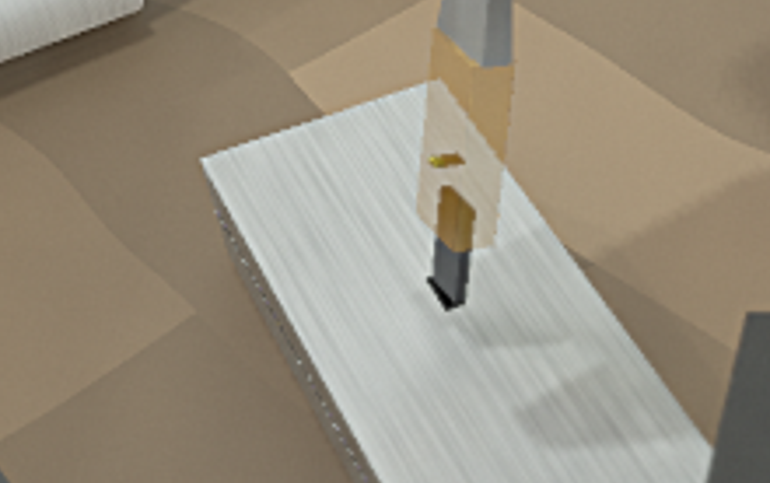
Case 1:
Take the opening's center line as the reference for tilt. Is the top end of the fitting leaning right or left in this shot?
Right.

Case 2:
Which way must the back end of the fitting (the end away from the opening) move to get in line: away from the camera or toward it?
Toward it

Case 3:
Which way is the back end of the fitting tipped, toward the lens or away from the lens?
Away from the lens

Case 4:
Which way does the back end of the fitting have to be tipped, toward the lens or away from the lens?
Toward the lens

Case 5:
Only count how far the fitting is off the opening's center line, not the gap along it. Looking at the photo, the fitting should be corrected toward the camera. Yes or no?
No

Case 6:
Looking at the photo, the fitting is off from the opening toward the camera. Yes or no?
Yes

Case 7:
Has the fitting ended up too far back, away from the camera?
No
